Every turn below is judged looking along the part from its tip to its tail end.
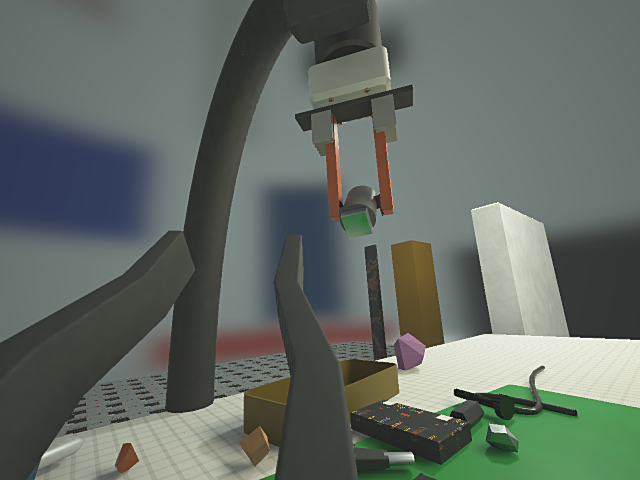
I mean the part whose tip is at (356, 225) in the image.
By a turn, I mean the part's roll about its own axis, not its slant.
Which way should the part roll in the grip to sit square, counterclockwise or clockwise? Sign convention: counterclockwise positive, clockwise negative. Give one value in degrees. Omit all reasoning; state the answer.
-5
